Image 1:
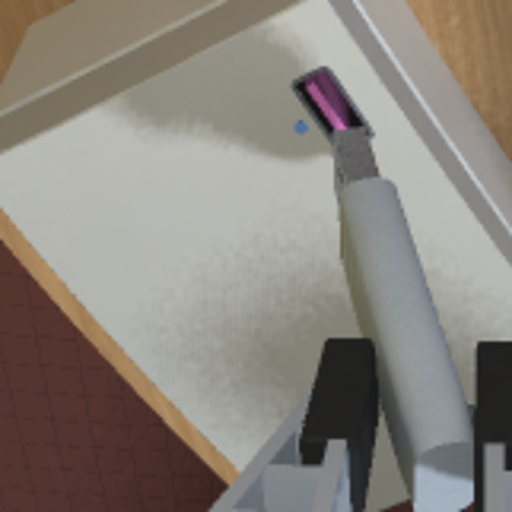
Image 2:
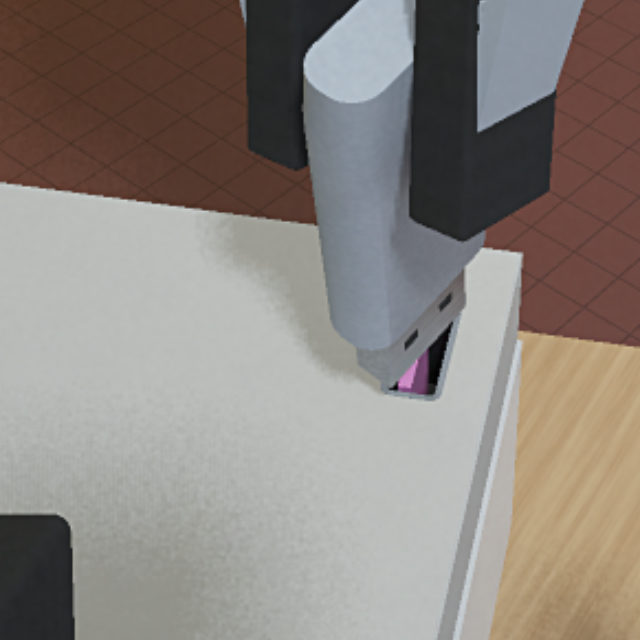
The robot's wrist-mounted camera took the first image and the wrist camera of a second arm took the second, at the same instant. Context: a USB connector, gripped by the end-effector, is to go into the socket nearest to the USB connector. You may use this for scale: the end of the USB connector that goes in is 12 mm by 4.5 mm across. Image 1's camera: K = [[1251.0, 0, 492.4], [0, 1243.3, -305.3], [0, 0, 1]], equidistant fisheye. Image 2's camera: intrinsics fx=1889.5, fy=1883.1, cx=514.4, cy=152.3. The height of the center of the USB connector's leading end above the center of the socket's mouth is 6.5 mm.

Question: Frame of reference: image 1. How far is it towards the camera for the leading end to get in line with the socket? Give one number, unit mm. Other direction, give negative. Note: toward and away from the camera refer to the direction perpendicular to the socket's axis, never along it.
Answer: 4

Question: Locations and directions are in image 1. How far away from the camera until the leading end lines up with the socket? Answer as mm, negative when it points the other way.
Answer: -4

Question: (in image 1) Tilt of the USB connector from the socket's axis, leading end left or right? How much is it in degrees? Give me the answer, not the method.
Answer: Left, 9.2°

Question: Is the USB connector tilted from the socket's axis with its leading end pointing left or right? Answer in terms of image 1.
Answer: Left

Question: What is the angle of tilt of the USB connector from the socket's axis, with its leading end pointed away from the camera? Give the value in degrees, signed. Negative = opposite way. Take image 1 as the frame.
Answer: -13.8

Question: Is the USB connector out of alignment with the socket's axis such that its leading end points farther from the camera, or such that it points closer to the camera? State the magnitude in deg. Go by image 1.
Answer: Closer, 13.8°

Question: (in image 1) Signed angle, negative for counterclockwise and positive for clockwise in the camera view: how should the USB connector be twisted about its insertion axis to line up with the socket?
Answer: -28.7°

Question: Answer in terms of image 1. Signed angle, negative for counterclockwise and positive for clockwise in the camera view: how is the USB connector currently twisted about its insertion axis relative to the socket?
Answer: 28.7°
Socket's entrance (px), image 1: (333, 110)
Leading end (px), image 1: (349, 157)
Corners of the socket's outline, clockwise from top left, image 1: (294, 84), (325, 69), (371, 135), (340, 150)
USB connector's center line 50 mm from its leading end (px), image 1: (440, 464)
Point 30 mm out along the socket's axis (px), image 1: (337, 233)
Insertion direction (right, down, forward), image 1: [-0.13, -0.19, 0.97]
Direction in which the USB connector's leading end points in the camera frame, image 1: [-0.28, -0.41, 0.87]
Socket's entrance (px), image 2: (421, 349)
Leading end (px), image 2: (412, 335)
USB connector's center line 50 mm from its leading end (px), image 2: (395, 39)
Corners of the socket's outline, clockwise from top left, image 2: (409, 304), (456, 310), (434, 396), (386, 389)
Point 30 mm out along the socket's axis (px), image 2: (424, 129)
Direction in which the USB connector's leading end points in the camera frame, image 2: [-0.02, 0.54, 0.84]
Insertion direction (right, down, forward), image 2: [-0.04, 0.76, 0.65]
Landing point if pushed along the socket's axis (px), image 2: (411, 379)
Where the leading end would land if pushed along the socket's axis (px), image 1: (347, 133)

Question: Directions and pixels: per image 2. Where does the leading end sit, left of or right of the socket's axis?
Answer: Left

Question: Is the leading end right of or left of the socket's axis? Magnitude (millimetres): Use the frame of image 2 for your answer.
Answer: Left, 1 mm
